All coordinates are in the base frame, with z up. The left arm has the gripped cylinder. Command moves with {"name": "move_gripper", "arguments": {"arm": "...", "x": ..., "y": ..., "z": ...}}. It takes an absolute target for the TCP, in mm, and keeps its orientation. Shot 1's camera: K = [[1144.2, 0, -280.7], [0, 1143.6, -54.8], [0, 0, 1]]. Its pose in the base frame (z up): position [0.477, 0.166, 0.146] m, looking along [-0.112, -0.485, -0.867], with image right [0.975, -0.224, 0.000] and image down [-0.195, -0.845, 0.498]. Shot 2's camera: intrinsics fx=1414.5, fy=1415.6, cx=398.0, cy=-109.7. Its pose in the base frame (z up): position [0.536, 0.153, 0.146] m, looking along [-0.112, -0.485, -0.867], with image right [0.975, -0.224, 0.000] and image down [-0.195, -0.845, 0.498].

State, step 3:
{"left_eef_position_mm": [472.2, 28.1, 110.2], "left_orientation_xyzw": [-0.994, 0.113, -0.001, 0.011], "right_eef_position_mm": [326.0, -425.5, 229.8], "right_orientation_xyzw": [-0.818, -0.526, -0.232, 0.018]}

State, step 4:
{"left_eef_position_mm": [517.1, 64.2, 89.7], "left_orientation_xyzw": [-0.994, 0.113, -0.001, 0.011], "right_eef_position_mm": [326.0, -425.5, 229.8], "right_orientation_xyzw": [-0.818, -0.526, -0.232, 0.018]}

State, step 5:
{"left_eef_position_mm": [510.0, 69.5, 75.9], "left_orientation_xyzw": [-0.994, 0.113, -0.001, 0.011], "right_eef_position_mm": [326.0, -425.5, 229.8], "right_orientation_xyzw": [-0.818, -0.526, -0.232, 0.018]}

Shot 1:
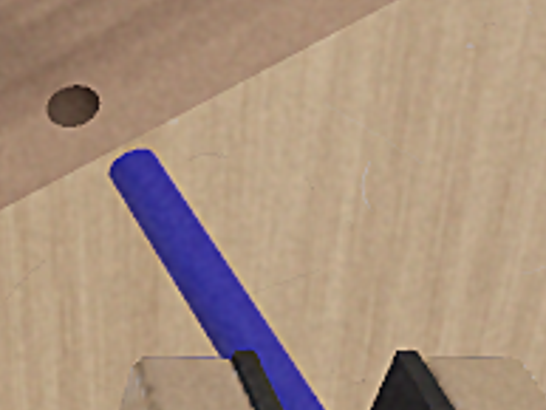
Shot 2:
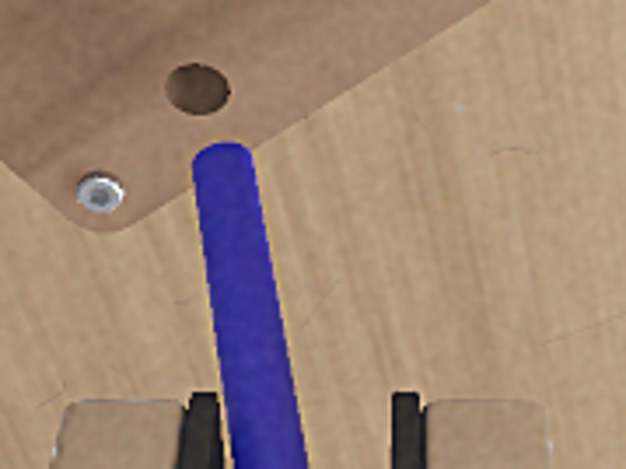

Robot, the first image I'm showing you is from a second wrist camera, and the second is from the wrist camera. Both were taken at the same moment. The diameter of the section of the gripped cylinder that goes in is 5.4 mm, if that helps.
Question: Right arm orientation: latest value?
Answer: [-0.818, -0.526, -0.232, 0.018]
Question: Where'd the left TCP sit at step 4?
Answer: [517.1, 64.2, 89.7]
